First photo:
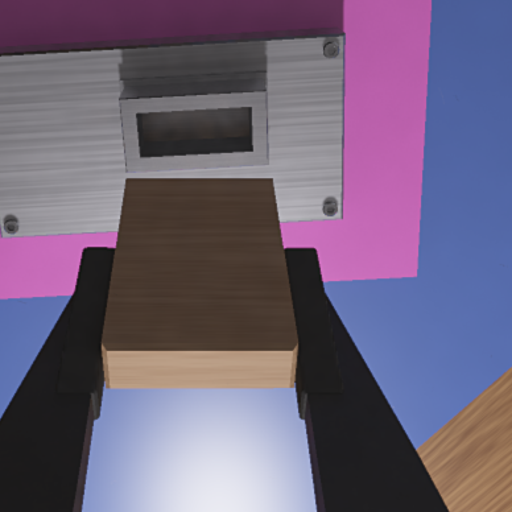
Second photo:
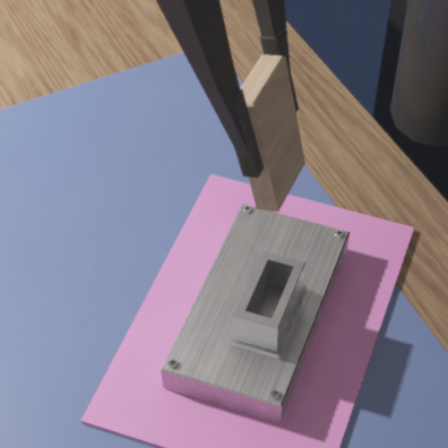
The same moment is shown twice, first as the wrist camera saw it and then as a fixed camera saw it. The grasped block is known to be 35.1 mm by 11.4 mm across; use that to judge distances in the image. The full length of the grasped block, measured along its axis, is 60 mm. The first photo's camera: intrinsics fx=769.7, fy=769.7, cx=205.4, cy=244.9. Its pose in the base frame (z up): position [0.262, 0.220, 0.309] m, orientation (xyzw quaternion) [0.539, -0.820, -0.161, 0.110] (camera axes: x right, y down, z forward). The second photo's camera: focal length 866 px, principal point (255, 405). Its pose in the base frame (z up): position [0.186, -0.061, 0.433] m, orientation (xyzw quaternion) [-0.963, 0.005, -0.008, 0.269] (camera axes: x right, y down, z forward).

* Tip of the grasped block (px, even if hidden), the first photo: (199, 196)
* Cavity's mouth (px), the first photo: (195, 132)
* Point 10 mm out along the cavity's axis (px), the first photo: (194, 140)
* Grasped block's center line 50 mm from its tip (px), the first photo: (199, 333)
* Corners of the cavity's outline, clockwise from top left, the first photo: (135, 113), (251, 106), (253, 151), (139, 157)
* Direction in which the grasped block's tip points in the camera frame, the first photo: [-0.01, -0.58, 0.82]
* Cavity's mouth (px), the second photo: (269, 288)
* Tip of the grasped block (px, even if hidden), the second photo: (281, 187)
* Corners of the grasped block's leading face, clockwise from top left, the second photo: (285, 163), (303, 165), (277, 212), (259, 209)
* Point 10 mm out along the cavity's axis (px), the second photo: (270, 276)
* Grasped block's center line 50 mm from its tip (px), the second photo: (261, 98)
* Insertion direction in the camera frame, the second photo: [-0.01, 0.52, 0.86]
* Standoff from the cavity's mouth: 81 mm
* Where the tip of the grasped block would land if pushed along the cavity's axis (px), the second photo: (276, 292)
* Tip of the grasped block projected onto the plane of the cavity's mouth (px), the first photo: (199, 119)
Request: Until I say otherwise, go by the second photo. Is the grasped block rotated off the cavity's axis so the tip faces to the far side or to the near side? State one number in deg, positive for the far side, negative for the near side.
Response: -4
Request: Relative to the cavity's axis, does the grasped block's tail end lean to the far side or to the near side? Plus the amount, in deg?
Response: Far side, 4 deg
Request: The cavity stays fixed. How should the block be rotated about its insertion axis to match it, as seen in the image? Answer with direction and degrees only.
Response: counterclockwise 4 degrees
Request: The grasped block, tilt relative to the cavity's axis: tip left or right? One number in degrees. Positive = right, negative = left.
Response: +12
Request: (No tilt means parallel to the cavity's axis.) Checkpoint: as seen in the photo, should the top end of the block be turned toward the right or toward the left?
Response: right
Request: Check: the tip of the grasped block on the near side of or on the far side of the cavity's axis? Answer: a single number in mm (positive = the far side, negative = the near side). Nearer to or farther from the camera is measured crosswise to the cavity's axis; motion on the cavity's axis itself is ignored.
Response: -3
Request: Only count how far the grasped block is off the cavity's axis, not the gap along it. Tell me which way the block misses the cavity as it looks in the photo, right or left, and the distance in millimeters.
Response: Right, 4 millimeters
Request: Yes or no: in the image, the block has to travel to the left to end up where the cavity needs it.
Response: Yes
